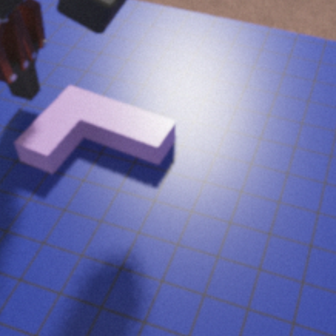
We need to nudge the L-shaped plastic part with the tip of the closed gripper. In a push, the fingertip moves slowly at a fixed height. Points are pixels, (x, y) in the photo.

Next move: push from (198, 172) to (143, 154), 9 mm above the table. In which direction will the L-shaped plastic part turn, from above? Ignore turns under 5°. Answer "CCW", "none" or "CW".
none
